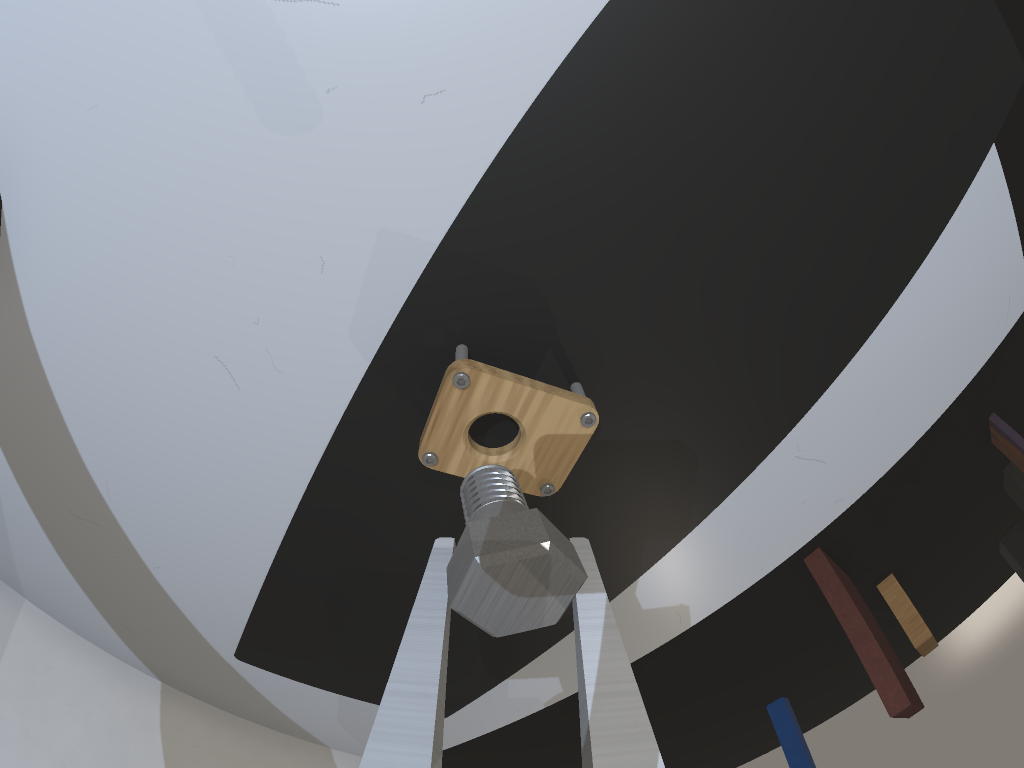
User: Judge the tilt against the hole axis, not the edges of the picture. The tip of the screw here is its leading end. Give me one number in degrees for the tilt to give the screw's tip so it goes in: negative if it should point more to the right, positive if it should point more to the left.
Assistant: -6.8°

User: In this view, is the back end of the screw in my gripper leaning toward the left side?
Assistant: No

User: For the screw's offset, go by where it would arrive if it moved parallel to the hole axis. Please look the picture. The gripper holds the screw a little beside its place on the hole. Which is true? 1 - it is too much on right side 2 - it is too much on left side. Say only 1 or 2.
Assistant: 2

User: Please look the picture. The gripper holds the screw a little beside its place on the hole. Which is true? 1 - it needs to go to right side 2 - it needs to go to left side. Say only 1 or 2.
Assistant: 1

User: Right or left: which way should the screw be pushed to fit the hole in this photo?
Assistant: It should be pushed to the right.

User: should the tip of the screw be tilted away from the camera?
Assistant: no

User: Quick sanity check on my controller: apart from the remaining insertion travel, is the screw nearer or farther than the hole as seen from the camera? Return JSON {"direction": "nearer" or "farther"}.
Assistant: {"direction": "nearer"}
